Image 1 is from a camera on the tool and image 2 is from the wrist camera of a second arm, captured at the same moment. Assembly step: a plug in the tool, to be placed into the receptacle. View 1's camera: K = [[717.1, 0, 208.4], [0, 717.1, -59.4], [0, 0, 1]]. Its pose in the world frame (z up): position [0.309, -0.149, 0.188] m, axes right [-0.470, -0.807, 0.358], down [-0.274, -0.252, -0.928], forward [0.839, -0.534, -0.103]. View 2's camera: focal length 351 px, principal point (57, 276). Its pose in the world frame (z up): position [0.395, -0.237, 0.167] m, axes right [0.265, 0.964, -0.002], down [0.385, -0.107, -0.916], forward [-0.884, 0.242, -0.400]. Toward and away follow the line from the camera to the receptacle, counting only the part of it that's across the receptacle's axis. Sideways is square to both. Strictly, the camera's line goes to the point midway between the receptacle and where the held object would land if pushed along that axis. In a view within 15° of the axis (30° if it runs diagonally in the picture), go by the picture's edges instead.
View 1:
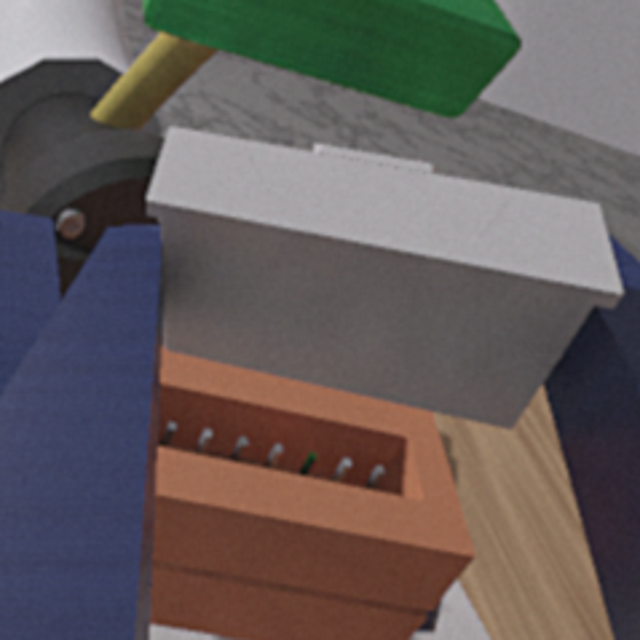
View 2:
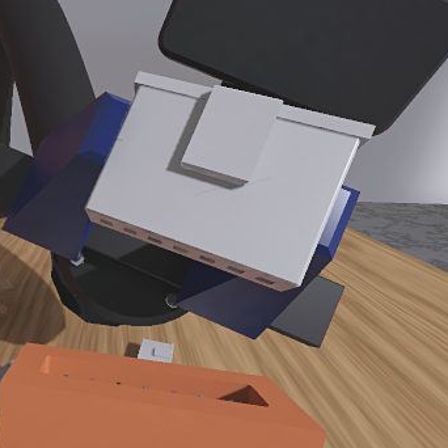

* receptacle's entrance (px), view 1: (283, 439)
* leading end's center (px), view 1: (334, 353)
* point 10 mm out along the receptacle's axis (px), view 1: (316, 381)
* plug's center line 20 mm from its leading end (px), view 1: (365, 234)
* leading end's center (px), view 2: (180, 249)
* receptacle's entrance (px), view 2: (147, 378)
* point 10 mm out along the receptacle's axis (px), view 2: (156, 315)
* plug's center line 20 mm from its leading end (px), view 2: (230, 134)
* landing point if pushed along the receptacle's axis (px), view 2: (162, 369)
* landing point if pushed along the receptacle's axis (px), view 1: (263, 478)
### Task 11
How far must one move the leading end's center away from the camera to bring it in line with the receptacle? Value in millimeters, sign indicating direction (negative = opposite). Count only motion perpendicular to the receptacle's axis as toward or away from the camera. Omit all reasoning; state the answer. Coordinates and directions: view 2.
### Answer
-5.0
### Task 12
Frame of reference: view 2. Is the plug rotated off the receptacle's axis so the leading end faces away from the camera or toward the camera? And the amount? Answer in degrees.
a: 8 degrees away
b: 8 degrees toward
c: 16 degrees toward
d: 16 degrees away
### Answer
c
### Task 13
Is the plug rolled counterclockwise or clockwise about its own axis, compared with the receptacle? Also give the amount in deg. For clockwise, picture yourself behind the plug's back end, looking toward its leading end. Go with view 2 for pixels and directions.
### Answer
clockwise, 10 degrees
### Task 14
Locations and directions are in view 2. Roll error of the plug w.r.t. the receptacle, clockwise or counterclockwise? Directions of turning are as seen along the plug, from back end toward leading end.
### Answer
clockwise
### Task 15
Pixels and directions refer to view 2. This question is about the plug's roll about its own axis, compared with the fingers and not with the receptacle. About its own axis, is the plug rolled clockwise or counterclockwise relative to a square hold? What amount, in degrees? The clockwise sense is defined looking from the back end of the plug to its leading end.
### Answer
clockwise, 12 degrees
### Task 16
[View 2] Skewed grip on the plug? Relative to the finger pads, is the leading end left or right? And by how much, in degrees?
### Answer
0 degrees
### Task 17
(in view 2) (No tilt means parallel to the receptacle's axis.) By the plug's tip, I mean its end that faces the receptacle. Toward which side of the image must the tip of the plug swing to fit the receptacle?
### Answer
Right
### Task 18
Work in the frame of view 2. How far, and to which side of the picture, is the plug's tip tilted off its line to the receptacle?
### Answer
14° to the left
